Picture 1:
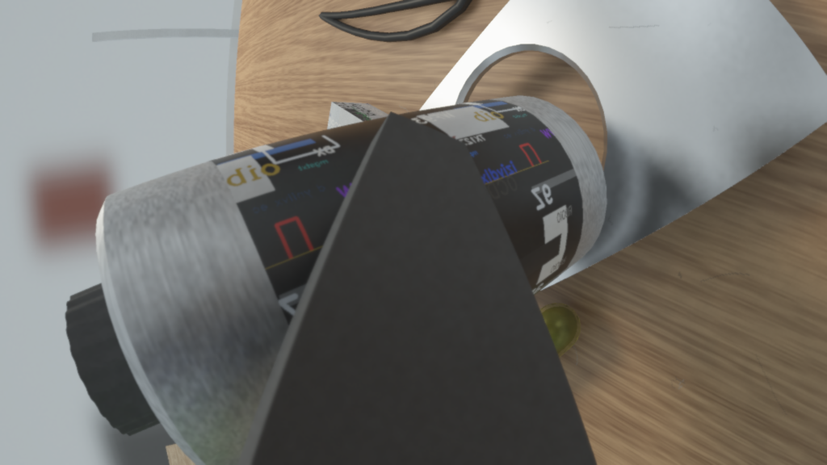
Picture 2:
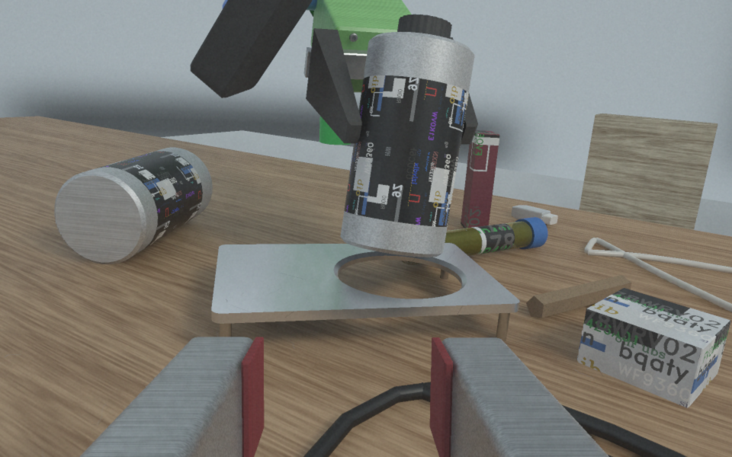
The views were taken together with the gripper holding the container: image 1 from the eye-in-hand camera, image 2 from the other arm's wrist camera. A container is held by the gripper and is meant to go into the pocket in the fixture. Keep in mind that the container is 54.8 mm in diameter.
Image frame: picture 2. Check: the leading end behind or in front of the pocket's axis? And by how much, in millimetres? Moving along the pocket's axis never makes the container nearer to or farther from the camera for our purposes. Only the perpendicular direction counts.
behind, 16.7 mm
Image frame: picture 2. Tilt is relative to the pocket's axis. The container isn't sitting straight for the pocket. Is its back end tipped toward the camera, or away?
Away
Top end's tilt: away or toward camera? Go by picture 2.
away
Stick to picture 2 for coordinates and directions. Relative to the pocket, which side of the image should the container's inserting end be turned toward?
Right
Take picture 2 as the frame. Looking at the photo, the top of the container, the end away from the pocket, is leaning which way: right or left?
right
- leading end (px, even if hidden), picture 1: x=528, y=184
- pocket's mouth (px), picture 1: x=516, y=140
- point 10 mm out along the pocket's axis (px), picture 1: x=497, y=139
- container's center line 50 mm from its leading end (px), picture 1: x=396, y=240
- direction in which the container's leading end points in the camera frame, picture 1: [0.78, -0.33, 0.53]
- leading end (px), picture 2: x=391, y=247
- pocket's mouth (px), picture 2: x=399, y=272
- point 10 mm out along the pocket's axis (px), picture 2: x=401, y=253
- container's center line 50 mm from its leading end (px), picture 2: x=405, y=153
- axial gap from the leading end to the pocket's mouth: 7.4 mm
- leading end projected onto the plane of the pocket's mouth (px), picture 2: x=390, y=260
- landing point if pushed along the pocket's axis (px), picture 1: x=541, y=184
